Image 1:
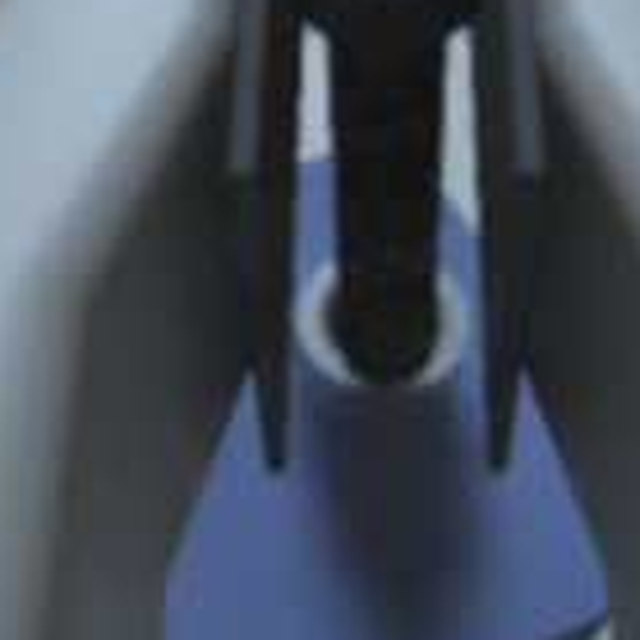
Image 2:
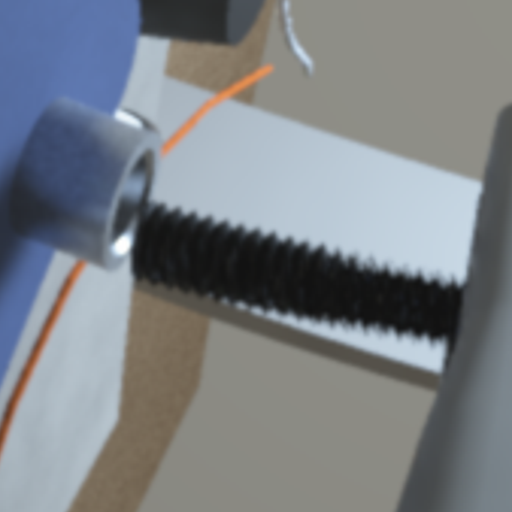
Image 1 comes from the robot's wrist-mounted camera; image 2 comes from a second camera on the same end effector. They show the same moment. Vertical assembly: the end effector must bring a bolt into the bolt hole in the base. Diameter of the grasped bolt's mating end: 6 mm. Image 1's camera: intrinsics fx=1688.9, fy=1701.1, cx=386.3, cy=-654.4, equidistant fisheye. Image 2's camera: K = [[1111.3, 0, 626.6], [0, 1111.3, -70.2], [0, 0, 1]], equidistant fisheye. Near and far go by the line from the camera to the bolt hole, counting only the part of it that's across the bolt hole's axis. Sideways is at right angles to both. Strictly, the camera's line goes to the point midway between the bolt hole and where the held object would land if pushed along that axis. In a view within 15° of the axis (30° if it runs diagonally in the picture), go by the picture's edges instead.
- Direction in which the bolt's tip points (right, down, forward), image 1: [0.00, 0.89, 0.46]
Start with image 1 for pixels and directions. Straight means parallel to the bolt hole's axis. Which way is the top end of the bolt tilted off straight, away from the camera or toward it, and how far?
Away from the camera, 3 degrees
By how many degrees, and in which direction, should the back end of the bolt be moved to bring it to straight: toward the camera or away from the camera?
3°, toward the camera
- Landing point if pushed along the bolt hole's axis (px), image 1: [384, 360]
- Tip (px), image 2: [142, 239]
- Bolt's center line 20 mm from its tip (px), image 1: [386, 162]
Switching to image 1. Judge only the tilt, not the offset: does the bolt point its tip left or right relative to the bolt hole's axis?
Right
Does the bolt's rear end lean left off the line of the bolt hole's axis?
Yes
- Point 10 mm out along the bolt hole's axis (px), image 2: [262, 249]
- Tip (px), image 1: [386, 347]
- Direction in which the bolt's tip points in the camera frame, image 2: [-0.97, -0.22, -0.11]
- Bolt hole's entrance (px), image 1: [384, 318]
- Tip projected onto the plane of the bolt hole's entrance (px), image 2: [116, 229]
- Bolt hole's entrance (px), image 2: [133, 202]
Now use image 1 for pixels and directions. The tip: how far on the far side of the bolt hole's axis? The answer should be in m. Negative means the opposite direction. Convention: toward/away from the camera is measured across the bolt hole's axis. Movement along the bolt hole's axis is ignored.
-0.0030
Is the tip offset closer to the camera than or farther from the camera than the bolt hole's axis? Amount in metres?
0.0030 m closer
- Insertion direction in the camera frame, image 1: [-0.08, 0.86, 0.51]
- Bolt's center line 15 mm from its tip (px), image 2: [350, 291]
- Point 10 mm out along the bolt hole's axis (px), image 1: [397, 242]
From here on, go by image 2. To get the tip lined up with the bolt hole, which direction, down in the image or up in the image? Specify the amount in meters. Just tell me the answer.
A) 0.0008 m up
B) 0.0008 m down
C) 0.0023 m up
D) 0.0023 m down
C
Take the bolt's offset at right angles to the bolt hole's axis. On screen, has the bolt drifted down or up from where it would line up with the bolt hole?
Down
